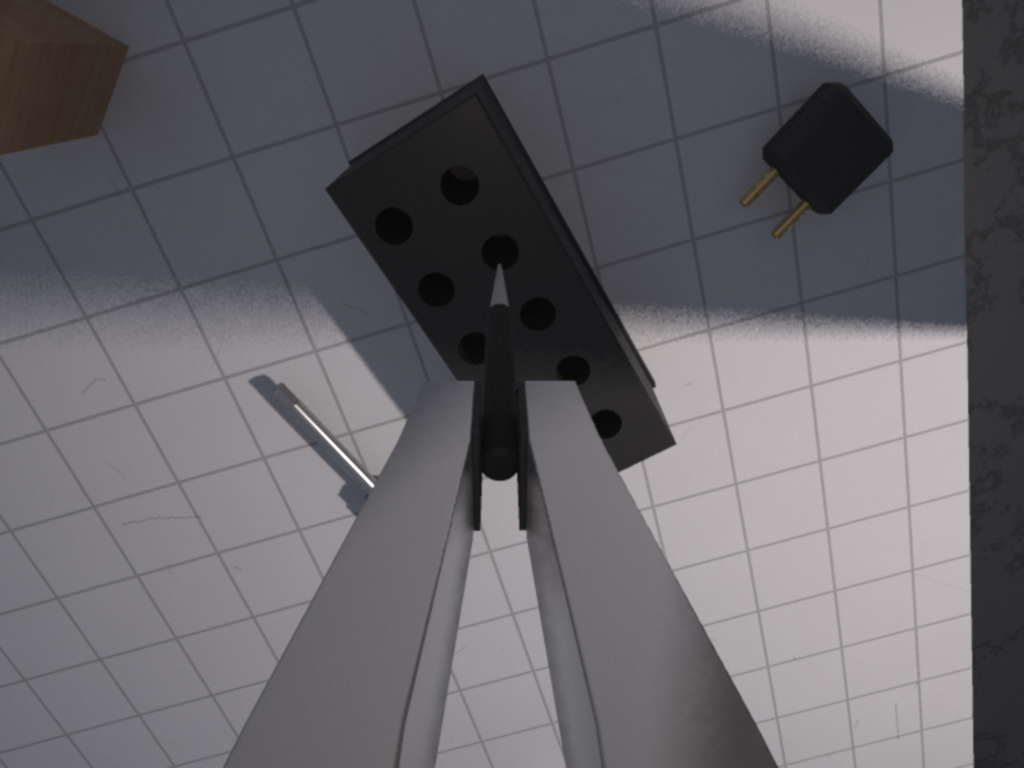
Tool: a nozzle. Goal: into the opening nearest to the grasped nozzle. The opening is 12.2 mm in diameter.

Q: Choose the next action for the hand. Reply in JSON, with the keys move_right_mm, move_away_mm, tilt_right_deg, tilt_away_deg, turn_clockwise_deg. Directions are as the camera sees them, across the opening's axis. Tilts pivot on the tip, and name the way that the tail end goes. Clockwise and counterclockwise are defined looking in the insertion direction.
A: {"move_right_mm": 0.3, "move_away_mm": 0.0, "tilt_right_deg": 0, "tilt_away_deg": 0, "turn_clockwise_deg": 0}
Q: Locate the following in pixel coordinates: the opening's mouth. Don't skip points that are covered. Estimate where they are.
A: (500, 252)
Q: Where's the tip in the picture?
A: (499, 265)
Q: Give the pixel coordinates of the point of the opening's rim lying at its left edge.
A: (481, 252)
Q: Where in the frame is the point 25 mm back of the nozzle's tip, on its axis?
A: (499, 291)
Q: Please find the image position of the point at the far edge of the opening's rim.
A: (500, 270)
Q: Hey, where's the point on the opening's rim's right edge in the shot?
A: (519, 252)
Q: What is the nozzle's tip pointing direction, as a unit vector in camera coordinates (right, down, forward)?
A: [0.00, -0.44, 0.90]
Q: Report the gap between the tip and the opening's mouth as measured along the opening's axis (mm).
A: 14.4
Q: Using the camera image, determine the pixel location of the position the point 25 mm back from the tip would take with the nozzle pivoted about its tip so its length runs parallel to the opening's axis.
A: (499, 291)
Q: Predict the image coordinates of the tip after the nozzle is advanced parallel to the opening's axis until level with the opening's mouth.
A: (499, 252)
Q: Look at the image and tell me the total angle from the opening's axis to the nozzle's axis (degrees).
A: 0
